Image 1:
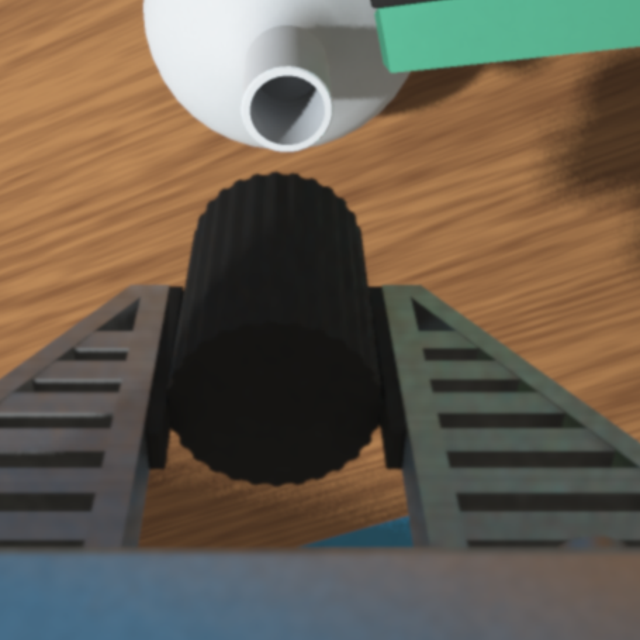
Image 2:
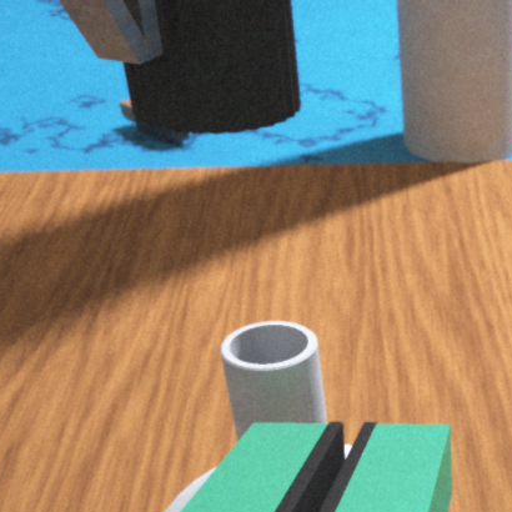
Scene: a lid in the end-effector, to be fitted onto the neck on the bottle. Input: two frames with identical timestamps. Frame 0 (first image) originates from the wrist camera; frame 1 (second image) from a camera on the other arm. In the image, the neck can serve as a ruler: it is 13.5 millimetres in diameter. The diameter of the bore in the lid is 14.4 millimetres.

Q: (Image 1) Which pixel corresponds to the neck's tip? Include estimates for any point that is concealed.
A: (287, 111)
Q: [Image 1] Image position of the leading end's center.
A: (277, 247)
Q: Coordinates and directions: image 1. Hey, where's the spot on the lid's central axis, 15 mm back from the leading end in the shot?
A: (276, 322)
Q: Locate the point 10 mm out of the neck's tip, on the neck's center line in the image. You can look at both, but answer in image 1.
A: (288, 141)
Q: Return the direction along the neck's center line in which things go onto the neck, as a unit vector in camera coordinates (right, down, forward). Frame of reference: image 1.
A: [0.00, -0.55, 0.83]
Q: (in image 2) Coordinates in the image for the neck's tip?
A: (269, 343)
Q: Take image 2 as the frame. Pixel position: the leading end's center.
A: (218, 106)
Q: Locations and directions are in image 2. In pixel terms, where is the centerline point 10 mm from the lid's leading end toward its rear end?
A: (206, 21)
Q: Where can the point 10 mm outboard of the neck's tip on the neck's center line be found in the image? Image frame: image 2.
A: (259, 281)
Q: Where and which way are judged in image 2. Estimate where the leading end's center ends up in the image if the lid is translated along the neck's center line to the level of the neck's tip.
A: (256, 336)
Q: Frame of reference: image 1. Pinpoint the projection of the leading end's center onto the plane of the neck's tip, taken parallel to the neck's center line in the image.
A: (277, 128)
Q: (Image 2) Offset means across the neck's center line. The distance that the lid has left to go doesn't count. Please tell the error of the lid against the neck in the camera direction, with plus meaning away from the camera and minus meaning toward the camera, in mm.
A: +2.6 mm
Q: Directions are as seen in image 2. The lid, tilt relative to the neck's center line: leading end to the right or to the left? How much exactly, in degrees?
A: 1° left
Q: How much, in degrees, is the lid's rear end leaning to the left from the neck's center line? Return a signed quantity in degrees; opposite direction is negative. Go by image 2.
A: -1
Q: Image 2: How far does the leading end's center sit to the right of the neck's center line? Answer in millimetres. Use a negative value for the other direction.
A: -1.6
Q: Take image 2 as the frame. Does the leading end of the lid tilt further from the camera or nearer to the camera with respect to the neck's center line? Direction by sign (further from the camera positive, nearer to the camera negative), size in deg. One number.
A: 0
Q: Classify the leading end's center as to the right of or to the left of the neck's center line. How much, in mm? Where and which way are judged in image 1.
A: 1.5 mm left
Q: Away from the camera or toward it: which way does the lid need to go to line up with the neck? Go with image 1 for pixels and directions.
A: toward
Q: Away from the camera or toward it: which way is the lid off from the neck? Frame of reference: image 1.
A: away
